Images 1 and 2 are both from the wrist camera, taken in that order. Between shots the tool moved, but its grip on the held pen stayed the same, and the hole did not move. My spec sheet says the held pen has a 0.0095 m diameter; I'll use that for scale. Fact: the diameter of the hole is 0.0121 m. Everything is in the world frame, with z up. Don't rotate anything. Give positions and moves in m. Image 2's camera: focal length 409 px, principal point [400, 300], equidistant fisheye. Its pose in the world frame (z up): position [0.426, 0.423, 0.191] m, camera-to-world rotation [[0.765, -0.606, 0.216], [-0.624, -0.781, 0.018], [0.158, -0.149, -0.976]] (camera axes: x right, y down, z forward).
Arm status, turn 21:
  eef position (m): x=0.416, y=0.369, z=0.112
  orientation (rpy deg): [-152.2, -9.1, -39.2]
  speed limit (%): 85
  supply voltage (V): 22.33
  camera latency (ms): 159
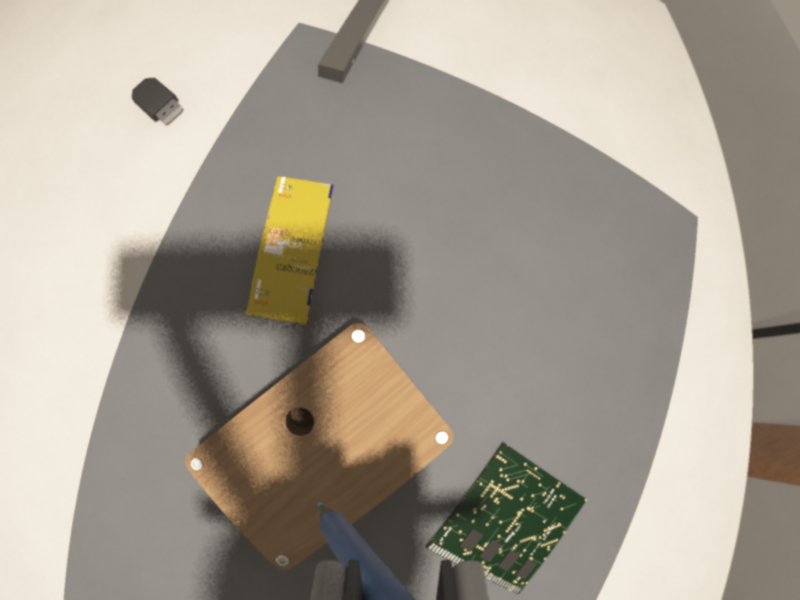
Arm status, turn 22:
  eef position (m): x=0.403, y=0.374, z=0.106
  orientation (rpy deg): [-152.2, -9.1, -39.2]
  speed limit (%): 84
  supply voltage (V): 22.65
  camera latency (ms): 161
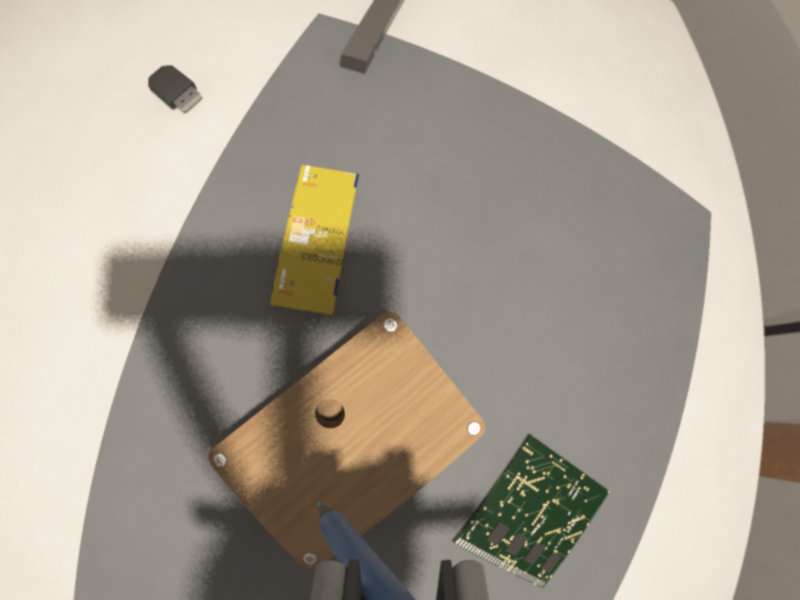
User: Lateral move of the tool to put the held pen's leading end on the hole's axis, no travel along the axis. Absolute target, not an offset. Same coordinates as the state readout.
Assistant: x=0.427, y=0.397, z=0.106
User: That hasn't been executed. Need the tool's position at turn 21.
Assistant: x=0.416, y=0.369, z=0.112
